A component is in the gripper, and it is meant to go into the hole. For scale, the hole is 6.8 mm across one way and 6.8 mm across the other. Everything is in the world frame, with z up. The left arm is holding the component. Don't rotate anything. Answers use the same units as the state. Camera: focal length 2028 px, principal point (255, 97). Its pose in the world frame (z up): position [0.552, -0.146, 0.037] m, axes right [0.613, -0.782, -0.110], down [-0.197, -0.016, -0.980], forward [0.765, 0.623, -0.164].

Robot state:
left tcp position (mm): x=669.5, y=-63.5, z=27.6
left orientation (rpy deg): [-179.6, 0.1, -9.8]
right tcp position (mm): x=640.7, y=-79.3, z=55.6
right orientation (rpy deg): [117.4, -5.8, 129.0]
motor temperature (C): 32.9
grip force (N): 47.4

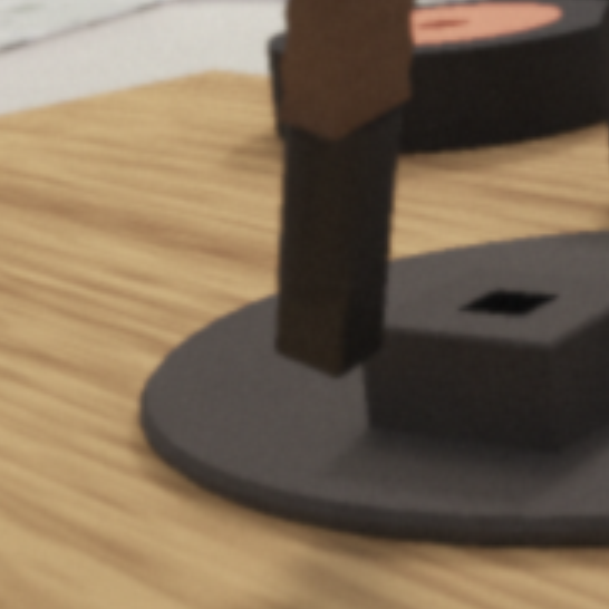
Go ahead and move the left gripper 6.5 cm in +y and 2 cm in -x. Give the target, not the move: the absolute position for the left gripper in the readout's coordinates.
x=649.5, y=1.5, z=27.6
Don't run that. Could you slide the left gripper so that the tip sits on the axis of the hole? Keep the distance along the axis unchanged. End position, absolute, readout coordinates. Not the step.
x=691.2, y=-66.8, z=27.6
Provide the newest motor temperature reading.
32.9 C
